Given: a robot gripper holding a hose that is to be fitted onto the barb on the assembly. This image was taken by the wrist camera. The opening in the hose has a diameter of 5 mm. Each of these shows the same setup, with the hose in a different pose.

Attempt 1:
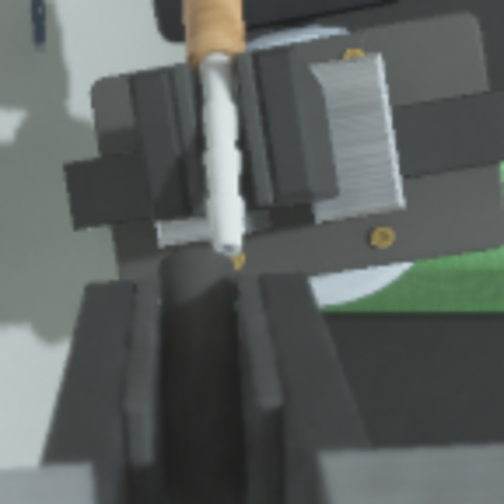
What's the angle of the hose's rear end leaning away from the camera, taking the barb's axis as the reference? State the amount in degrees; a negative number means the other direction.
0

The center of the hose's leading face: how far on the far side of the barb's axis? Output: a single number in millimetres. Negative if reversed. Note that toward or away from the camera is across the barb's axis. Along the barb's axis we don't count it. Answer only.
-1.5

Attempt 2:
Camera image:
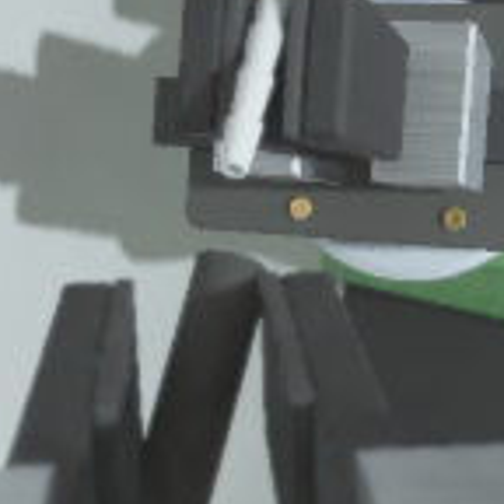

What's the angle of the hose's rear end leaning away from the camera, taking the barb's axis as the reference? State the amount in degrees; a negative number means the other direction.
11

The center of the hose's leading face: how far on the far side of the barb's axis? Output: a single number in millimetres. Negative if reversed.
2.2

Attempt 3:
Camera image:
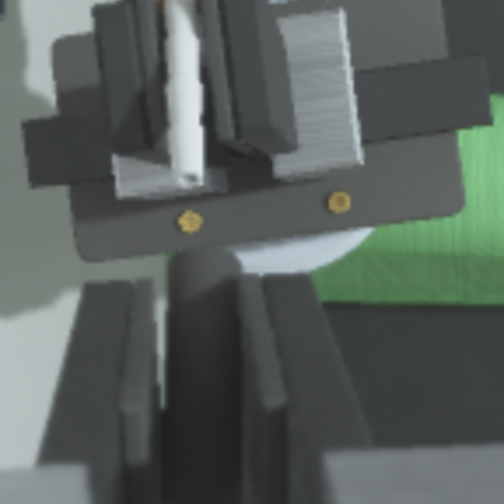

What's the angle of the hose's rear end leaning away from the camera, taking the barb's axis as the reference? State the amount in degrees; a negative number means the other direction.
1

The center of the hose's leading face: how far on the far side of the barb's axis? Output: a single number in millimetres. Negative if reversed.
3.5
